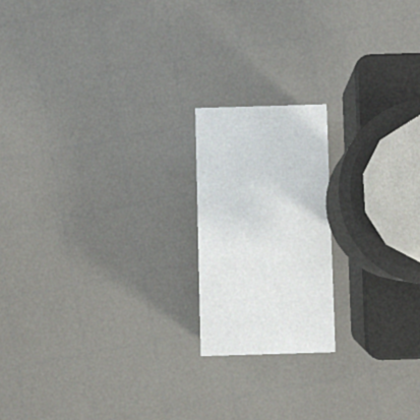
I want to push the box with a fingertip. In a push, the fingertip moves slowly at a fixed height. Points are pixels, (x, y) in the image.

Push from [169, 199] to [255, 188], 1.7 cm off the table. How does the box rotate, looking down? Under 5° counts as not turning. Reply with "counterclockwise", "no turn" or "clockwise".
clockwise
